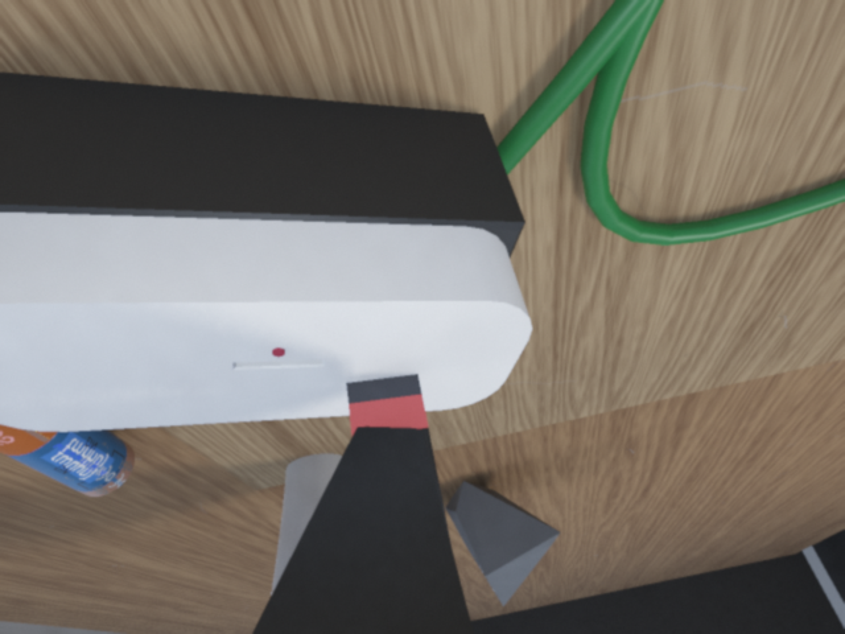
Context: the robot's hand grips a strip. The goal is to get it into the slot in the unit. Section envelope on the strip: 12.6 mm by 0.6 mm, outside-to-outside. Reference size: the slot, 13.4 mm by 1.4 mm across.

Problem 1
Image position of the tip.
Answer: (382, 378)
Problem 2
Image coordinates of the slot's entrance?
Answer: (279, 364)
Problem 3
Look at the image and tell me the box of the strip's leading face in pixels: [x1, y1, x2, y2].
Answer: [346, 373, 418, 384]
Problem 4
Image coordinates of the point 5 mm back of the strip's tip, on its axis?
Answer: (386, 405)
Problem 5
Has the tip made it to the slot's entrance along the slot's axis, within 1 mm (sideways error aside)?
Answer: yes
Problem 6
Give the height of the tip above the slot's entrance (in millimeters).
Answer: 0.4 mm
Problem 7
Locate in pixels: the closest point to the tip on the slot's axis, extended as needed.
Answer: (279, 366)
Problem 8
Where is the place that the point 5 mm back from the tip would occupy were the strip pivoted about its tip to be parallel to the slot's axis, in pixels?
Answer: (385, 404)
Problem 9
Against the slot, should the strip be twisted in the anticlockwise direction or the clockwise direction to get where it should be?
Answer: clockwise
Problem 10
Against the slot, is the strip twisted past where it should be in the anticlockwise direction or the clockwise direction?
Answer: anticlockwise
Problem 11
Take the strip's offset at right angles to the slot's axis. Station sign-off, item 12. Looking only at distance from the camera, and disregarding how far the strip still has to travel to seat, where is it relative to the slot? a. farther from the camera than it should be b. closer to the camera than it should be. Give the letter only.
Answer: a
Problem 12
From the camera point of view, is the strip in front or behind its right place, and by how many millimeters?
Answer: Behind, 6.2 mm
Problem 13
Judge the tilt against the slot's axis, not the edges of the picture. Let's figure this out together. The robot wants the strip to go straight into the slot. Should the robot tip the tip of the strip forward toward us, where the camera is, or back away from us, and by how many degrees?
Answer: Back away from us, 3.4 degrees.
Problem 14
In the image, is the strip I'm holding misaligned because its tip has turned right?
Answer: No
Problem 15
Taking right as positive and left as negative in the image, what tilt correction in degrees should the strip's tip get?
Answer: 2.0°
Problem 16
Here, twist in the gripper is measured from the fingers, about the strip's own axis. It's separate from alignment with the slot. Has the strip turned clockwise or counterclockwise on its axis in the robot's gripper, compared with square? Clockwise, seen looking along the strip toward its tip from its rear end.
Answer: clockwise
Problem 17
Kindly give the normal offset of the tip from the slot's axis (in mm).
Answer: 17.7 mm
